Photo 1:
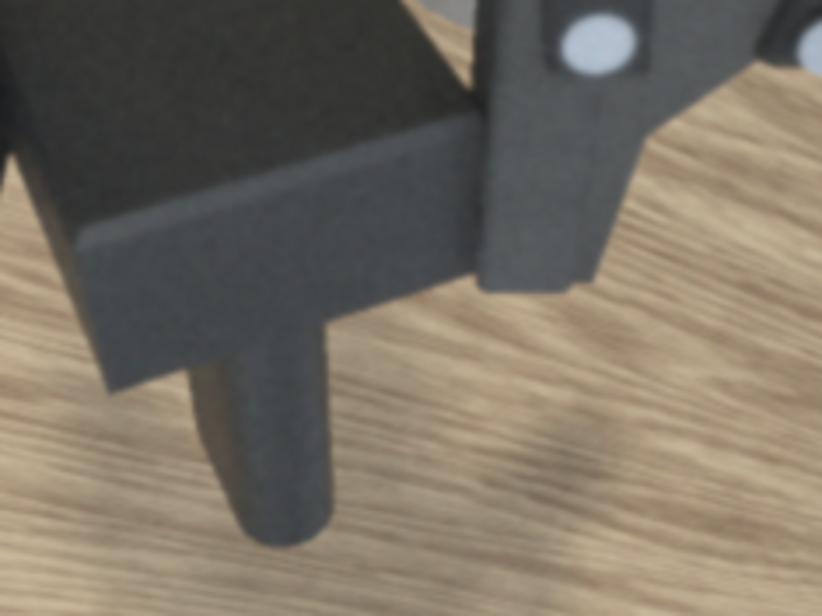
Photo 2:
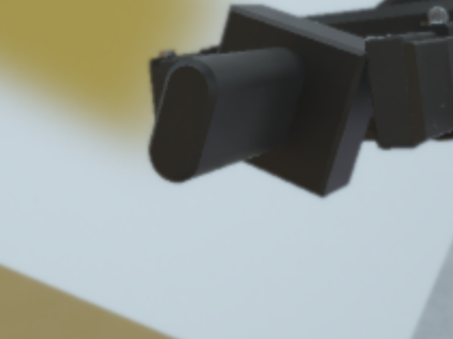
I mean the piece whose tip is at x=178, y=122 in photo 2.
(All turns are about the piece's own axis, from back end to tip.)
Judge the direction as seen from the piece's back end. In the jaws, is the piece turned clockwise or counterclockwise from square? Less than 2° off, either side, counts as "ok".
Counterclockwise

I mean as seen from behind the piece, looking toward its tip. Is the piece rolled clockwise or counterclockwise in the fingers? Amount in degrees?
Counterclockwise, 24°

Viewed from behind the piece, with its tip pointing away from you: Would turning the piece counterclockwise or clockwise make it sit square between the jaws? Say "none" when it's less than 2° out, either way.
Clockwise

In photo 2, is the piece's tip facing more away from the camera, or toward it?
Toward
